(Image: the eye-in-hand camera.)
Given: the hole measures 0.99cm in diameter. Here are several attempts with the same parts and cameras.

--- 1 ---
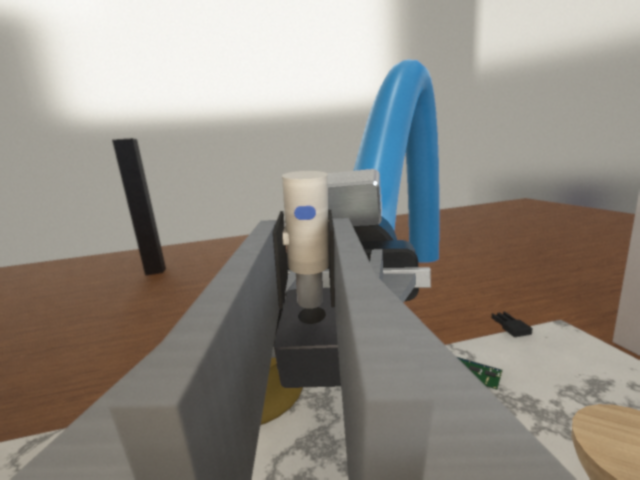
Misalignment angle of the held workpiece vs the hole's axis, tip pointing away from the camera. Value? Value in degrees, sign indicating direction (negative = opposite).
-1

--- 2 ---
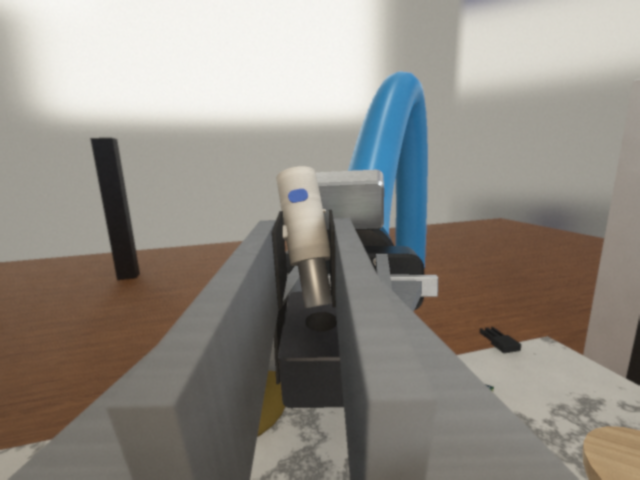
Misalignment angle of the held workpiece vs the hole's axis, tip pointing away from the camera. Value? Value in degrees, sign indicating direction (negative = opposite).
-33

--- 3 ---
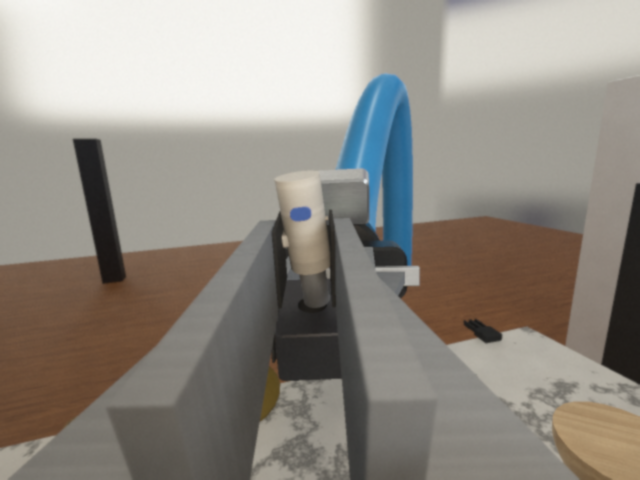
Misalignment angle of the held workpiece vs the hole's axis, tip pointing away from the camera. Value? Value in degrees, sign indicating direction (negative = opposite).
1

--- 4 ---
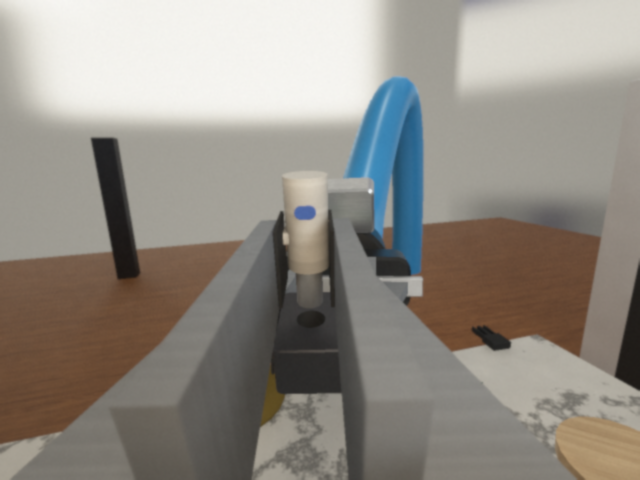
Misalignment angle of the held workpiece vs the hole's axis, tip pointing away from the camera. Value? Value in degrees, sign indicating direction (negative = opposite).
0

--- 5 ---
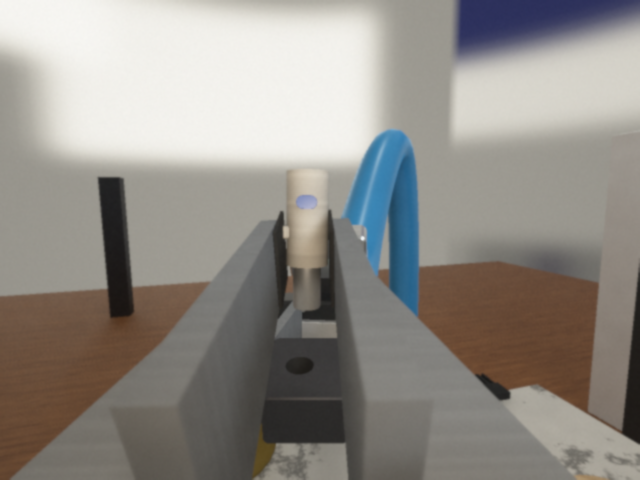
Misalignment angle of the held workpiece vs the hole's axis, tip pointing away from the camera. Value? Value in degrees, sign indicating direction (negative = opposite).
-8

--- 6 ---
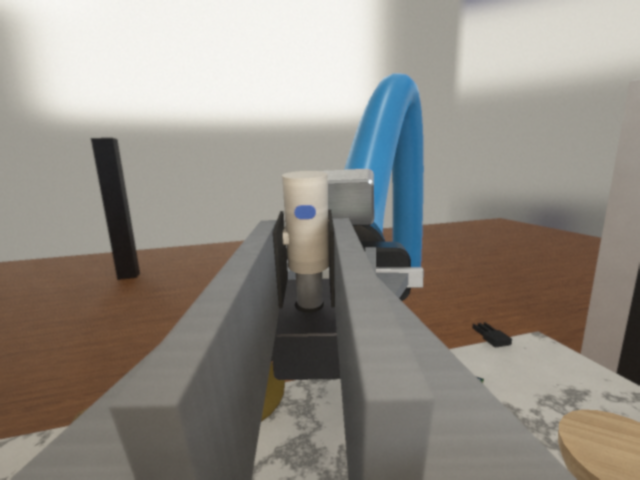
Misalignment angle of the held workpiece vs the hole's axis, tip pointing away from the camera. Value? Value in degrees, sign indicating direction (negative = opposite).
-1

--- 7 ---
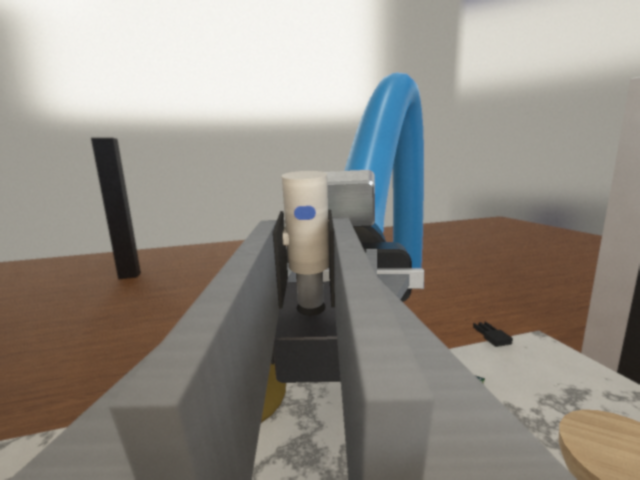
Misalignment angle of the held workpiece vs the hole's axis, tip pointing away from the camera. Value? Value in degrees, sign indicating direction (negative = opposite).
0

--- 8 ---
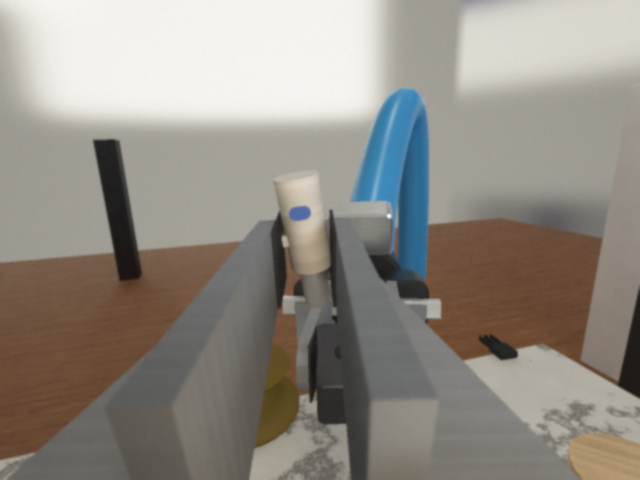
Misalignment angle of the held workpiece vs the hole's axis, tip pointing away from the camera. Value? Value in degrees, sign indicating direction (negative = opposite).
0
